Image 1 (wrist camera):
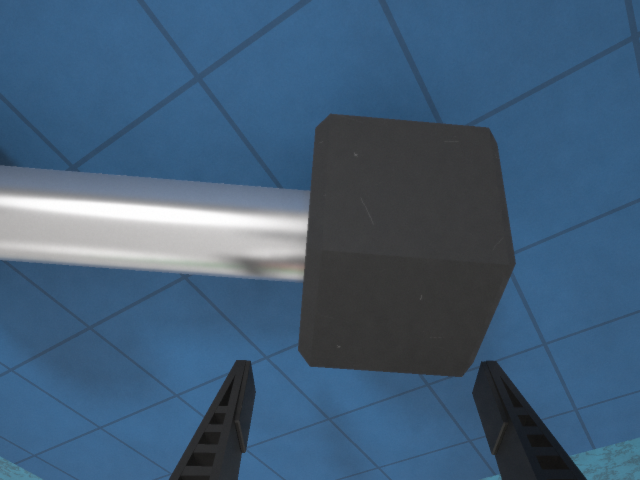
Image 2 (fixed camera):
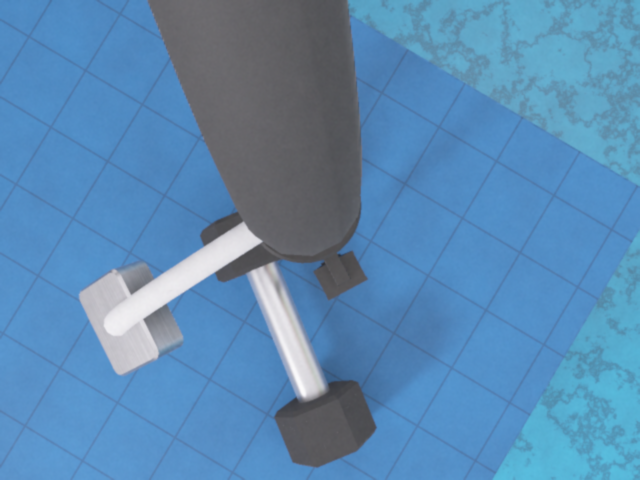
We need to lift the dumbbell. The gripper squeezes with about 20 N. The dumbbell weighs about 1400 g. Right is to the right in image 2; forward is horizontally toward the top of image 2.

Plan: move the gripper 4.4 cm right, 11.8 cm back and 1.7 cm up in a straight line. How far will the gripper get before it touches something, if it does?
All the way
